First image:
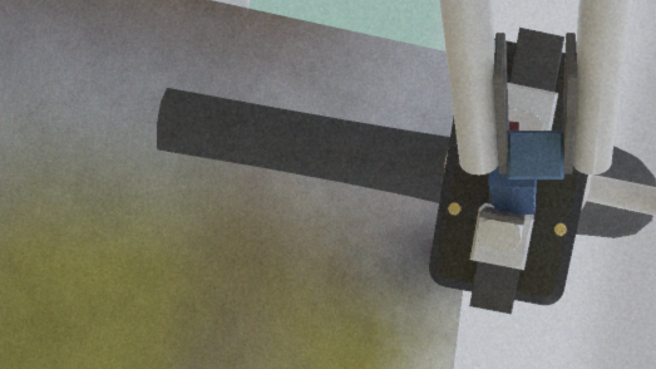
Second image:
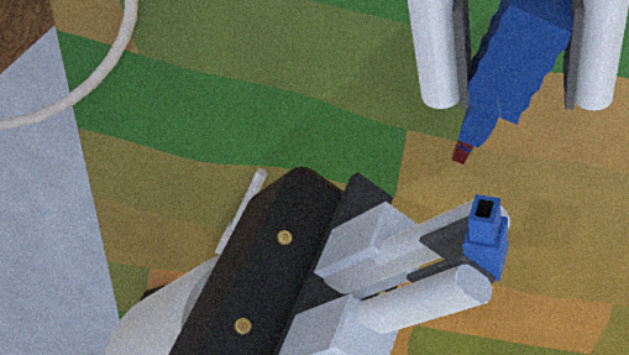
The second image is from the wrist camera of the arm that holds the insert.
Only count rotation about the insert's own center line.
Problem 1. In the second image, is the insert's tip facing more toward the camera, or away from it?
Away
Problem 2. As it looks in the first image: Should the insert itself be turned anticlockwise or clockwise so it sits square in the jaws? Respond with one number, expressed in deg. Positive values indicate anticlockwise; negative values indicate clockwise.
-10
